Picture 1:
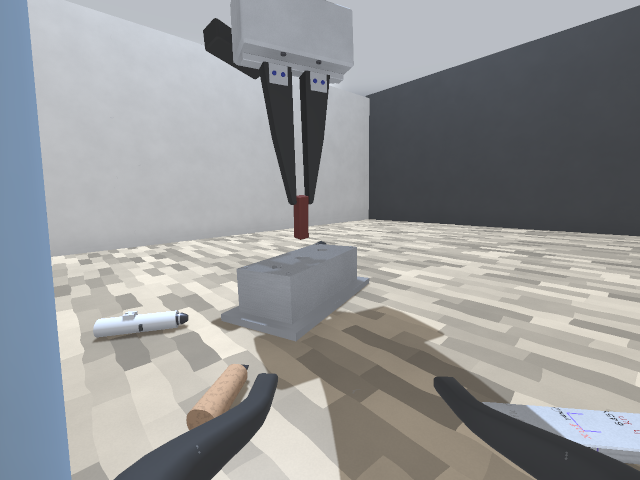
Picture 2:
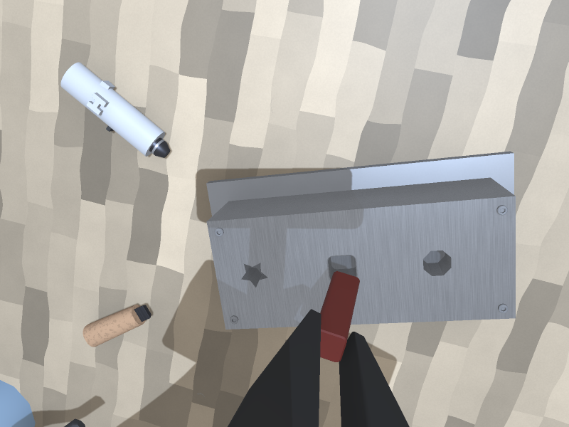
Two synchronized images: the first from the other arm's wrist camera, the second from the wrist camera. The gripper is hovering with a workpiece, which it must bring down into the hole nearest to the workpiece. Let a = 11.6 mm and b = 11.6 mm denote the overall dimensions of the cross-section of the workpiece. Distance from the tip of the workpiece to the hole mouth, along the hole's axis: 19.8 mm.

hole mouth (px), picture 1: (301, 257)
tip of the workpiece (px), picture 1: (301, 237)
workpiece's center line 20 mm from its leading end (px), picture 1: (301, 218)
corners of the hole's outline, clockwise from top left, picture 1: (293, 258), (300, 255), (310, 256), (303, 259)
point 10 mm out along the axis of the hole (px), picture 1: (301, 247)
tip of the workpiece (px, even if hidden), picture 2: (344, 284)
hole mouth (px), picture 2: (342, 269)
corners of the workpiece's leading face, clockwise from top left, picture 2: (335, 270), (359, 278), (353, 298), (329, 291)
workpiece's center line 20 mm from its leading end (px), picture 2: (337, 311)
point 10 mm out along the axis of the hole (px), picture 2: (341, 277)
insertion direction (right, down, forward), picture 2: [0.15, -0.27, 0.95]
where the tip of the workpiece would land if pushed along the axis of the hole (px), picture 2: (345, 267)
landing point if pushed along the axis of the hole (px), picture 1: (302, 257)
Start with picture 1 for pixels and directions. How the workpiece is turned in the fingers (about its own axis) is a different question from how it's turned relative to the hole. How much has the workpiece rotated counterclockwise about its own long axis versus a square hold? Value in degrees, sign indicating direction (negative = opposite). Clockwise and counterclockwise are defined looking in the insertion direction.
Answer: 14
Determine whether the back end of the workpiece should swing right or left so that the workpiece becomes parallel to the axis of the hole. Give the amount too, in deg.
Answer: 1° left
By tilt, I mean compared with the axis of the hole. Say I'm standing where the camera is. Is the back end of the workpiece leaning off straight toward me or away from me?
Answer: Toward
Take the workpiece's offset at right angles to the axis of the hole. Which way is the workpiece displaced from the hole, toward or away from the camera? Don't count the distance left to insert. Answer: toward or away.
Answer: away
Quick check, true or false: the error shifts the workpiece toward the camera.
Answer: False
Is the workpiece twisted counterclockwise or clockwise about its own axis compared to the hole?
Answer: clockwise
